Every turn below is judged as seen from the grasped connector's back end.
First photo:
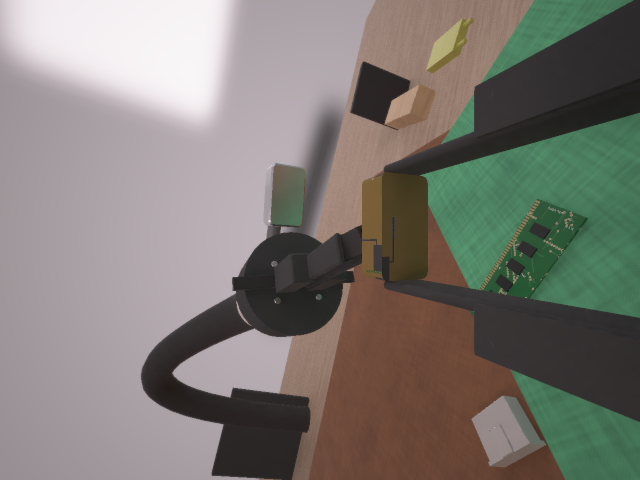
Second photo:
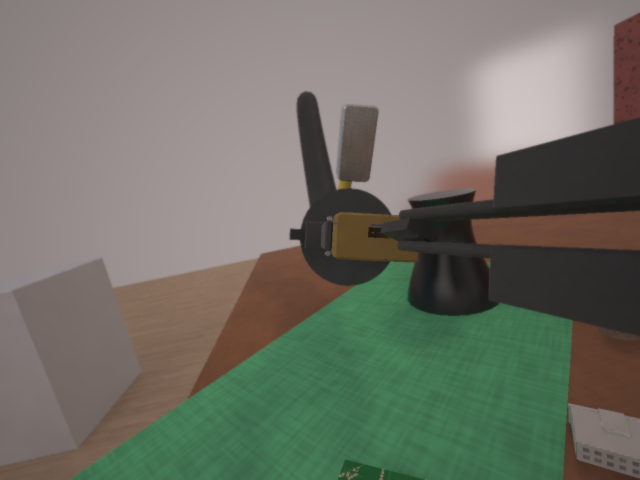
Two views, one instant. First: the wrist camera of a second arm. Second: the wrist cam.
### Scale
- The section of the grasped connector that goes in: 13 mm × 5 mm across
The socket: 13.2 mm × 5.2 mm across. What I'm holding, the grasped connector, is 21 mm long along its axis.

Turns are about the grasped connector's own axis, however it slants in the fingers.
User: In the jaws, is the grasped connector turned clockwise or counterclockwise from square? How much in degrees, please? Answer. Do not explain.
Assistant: clockwise, 20 degrees
